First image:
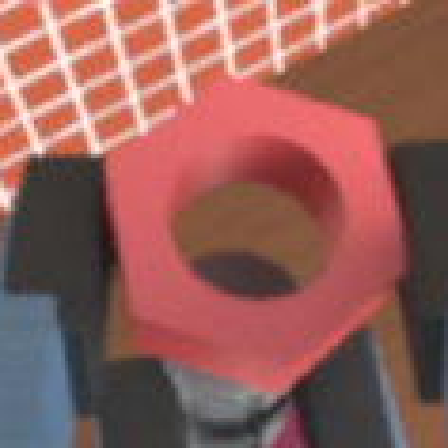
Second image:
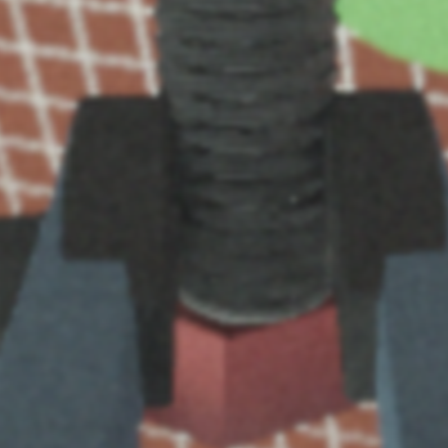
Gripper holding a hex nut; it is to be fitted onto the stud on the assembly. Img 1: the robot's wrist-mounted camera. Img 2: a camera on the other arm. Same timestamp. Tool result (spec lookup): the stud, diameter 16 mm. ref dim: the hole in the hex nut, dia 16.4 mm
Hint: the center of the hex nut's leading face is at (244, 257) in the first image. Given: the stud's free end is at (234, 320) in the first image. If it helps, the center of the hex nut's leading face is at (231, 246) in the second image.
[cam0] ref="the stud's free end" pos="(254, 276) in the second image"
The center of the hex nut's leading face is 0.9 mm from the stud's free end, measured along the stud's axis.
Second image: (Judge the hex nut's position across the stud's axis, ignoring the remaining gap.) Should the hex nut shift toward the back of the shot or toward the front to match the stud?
Toward the front
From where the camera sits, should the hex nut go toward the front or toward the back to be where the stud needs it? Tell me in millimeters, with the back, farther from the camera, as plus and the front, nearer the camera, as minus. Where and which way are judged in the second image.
-6.3 mm
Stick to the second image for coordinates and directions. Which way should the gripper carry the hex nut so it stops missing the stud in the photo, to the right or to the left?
It should carry it to the right.
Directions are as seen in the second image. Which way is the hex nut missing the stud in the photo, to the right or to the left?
It's missing it to the left.
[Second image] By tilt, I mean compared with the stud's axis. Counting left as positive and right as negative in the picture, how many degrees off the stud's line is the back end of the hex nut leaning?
3°
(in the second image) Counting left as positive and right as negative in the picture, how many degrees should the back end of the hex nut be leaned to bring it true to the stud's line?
-3°
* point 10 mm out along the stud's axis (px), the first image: (237, 295)
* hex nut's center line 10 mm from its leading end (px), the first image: (253, 227)
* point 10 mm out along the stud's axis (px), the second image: (256, 359)
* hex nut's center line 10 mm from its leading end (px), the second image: (229, 328)
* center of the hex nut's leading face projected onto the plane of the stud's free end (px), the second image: (231, 238)
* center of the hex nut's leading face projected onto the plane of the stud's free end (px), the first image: (244, 259)
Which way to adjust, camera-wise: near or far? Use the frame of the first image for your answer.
Near.
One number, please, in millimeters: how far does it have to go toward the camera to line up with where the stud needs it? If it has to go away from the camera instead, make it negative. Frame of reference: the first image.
+6.6 mm
